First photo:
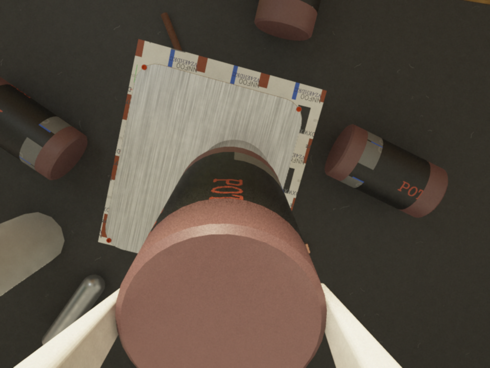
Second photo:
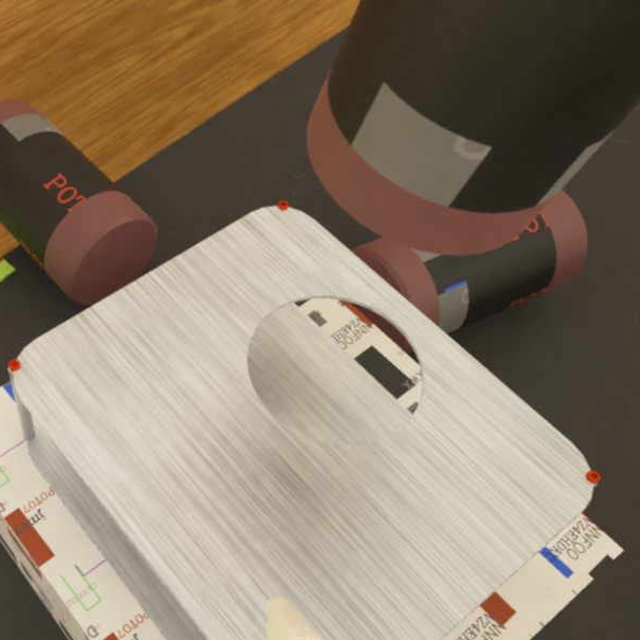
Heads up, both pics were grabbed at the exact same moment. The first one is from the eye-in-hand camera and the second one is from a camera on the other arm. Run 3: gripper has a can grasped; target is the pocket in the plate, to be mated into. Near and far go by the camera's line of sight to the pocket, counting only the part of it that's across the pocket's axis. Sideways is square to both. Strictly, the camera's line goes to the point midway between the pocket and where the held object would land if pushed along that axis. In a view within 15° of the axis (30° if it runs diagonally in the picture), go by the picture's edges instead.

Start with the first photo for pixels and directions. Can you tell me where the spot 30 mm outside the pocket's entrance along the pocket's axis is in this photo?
[232, 182]
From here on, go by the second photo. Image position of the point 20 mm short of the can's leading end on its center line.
[459, 101]
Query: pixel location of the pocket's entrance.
[334, 365]
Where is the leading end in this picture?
[419, 164]
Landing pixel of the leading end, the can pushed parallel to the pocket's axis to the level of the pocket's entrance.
[333, 360]
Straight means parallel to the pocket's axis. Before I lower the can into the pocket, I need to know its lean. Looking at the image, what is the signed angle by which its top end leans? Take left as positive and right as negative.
-7°
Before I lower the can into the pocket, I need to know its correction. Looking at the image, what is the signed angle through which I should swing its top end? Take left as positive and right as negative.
7°
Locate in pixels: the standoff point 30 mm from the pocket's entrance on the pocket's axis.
[357, 314]
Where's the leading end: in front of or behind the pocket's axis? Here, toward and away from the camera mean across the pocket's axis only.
behind
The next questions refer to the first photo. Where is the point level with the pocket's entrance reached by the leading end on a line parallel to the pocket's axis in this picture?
[236, 175]
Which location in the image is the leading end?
[230, 196]
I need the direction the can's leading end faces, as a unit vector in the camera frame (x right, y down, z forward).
[-0.03, -0.29, 0.96]
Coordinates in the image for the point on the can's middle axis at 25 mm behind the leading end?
[229, 212]
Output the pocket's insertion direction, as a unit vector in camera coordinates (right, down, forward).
[0.00, -0.17, 0.99]
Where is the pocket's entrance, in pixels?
[234, 176]
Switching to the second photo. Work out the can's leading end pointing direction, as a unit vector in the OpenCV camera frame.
[-0.13, 0.46, 0.88]
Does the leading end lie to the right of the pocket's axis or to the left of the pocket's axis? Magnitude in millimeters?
left, 1.0 mm
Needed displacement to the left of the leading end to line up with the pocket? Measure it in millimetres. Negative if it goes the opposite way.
-1.0
